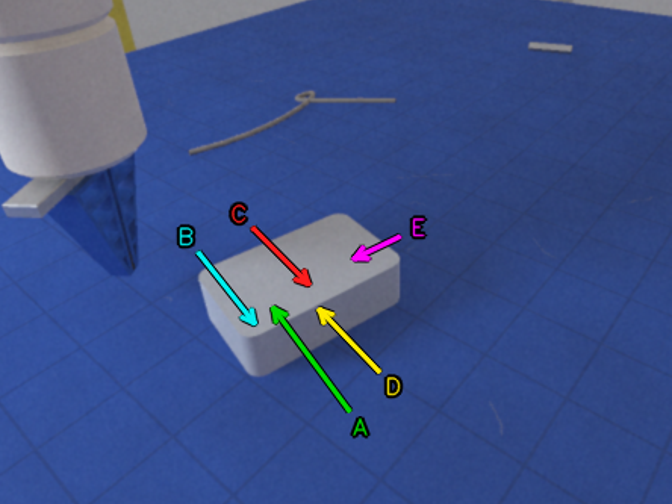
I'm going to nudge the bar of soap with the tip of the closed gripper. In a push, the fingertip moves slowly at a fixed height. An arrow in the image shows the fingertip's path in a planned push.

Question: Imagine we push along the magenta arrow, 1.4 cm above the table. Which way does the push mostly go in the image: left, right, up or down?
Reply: left

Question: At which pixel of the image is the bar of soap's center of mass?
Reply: (302, 286)

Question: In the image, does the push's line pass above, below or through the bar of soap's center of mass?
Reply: Through it

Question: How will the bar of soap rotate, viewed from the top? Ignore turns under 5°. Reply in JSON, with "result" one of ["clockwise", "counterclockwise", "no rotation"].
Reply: {"result": "no rotation"}
